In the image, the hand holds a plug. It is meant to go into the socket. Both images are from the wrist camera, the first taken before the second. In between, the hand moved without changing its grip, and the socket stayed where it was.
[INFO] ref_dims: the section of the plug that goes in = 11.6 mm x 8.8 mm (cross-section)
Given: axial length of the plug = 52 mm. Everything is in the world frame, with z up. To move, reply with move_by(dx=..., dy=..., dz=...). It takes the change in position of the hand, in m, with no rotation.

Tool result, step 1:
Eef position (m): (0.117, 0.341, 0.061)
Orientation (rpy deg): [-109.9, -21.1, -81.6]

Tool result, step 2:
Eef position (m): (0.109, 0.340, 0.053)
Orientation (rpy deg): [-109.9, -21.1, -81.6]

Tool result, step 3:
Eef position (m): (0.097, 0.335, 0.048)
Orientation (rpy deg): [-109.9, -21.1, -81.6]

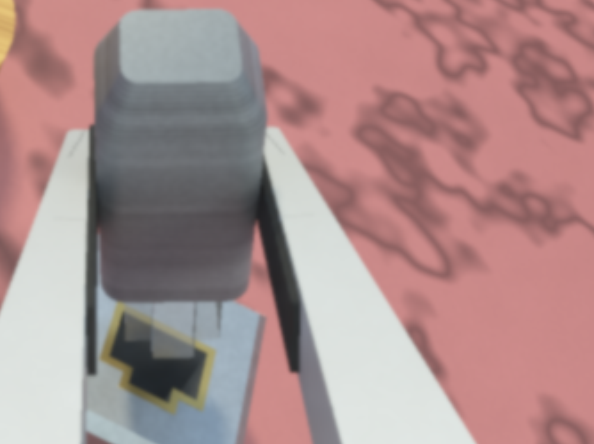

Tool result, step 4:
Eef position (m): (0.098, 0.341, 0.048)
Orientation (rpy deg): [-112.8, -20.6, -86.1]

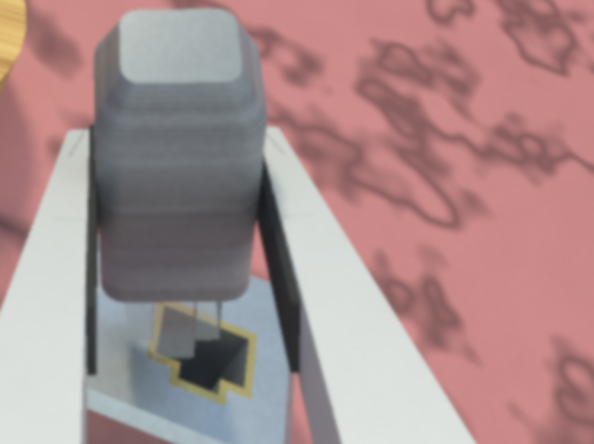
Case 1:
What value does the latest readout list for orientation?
[-112.8, -20.6, -86.1]

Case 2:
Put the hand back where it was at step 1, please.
move_by(dx=0.019, dy=0.000, dz=0.013)
